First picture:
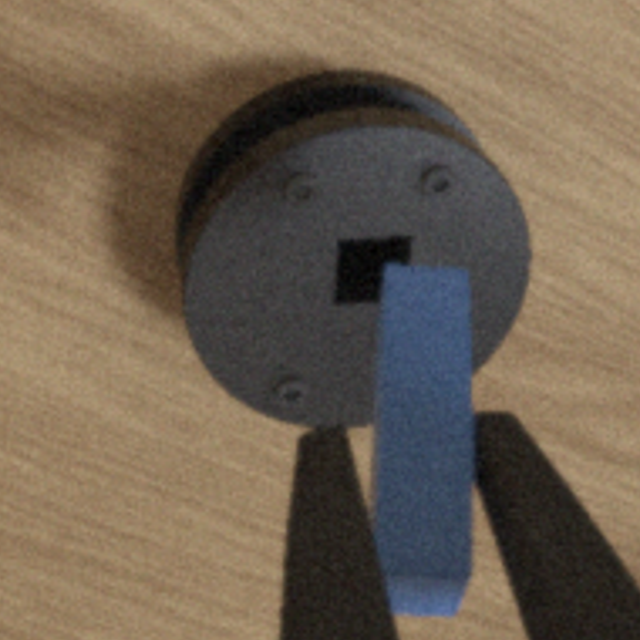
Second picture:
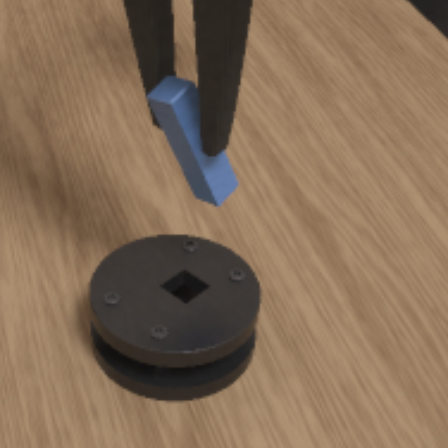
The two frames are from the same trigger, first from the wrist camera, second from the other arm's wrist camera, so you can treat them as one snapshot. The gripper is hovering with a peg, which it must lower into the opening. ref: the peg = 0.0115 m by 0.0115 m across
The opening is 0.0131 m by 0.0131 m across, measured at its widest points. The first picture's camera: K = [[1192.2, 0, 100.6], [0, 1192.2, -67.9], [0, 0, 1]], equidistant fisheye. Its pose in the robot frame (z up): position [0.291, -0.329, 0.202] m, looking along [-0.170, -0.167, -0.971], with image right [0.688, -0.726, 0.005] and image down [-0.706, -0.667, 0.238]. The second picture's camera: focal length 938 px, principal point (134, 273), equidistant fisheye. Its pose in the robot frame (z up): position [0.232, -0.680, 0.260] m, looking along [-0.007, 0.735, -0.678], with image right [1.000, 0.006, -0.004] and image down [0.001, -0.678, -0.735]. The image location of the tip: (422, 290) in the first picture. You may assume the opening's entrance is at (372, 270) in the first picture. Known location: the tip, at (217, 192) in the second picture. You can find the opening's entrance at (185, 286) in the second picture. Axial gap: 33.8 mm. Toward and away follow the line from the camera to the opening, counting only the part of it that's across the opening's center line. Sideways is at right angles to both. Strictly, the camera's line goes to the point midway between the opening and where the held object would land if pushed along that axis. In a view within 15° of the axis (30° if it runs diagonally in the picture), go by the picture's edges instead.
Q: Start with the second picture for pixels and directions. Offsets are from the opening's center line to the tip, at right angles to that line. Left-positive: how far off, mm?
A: -10 mm

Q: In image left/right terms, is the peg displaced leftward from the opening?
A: No
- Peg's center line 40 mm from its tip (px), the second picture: (178, 107)
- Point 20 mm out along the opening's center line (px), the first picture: (398, 332)

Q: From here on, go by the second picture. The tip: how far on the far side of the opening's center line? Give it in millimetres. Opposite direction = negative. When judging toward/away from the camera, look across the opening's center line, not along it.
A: +13

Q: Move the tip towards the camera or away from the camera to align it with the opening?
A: Towards
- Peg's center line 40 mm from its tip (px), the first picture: (417, 536)
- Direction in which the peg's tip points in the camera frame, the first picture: [0.19, -0.53, 0.83]
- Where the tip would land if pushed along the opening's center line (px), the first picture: (372, 187)
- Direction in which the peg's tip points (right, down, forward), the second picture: [0.37, 0.63, 0.68]

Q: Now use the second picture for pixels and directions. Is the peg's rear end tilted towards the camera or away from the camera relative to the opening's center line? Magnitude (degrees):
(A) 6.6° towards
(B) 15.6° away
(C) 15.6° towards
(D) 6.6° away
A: A

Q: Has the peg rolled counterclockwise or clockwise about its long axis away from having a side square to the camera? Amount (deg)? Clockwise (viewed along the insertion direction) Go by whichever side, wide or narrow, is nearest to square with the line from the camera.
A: Counterclockwise, 32.9°
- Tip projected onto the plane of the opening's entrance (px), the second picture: (212, 264)
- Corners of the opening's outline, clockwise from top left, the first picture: (337, 239), (412, 235), (406, 300), (333, 305)

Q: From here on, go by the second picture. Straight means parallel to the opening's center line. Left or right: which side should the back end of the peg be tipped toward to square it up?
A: Right
